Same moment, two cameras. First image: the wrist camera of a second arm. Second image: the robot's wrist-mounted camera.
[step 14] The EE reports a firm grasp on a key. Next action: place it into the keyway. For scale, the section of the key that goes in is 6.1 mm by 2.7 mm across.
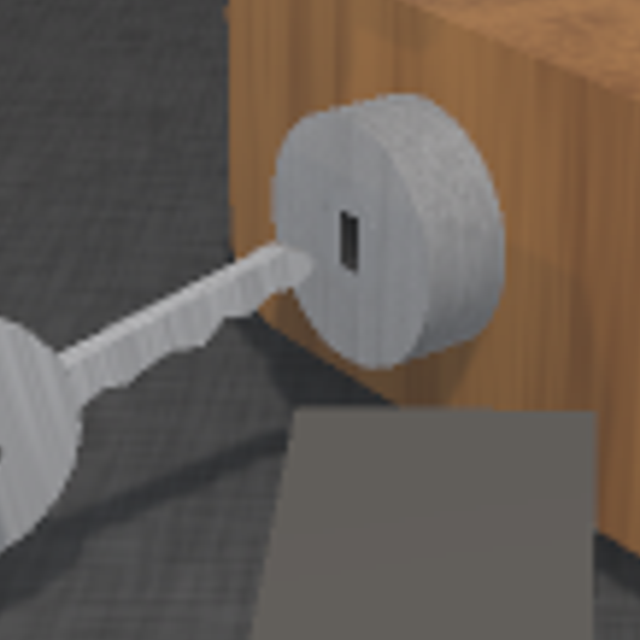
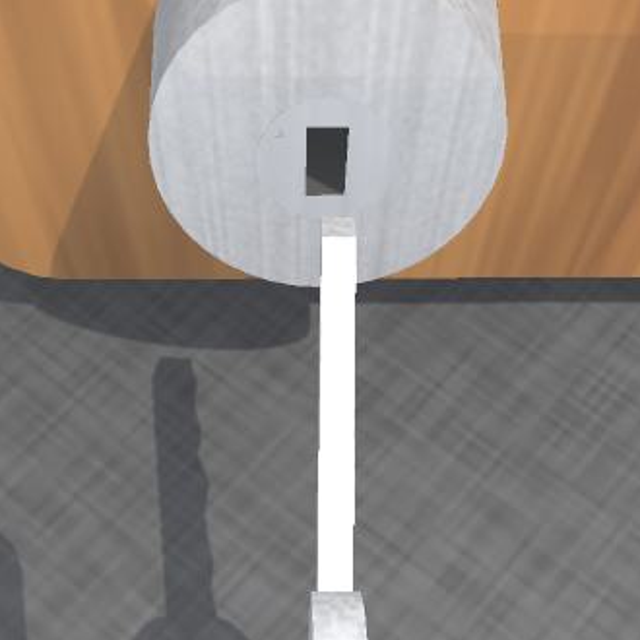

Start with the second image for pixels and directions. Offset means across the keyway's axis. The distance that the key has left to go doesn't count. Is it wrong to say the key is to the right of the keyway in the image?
No
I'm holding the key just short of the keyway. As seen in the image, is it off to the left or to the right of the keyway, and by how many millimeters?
To the right, 1 mm
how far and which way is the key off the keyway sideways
1 mm right
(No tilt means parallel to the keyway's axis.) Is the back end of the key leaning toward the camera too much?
No
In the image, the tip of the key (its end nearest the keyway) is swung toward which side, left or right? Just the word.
right
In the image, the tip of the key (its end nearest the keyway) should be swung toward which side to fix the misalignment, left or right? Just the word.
left
